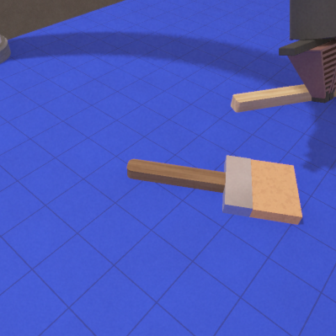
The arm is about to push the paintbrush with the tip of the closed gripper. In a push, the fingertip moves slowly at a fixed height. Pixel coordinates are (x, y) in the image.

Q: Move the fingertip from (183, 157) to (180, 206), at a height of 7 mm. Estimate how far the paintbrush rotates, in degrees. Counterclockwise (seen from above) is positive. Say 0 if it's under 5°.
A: 35
